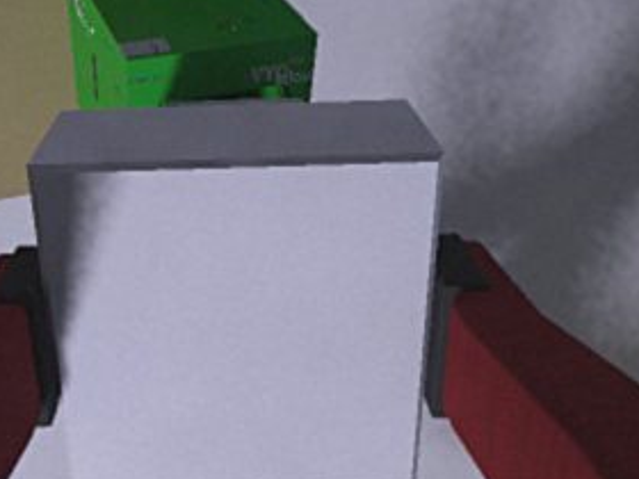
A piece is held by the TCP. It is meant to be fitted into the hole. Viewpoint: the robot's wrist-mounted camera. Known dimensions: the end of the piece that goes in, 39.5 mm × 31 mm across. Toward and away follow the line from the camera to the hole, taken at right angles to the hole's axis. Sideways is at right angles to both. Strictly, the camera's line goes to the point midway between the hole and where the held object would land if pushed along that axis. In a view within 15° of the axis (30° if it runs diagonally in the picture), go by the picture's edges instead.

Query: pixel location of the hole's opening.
(222, 134)
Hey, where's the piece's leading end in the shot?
(233, 145)
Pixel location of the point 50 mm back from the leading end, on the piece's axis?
(235, 223)
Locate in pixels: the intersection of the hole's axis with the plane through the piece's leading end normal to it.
(234, 152)
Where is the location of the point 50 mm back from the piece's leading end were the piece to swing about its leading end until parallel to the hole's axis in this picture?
(319, 274)
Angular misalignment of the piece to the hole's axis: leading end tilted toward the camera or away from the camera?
Away
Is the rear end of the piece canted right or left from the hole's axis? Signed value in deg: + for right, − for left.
-9
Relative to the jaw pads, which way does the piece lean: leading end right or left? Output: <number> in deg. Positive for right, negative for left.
0
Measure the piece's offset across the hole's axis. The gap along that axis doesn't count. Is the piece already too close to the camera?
Yes
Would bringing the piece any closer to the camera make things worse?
Yes
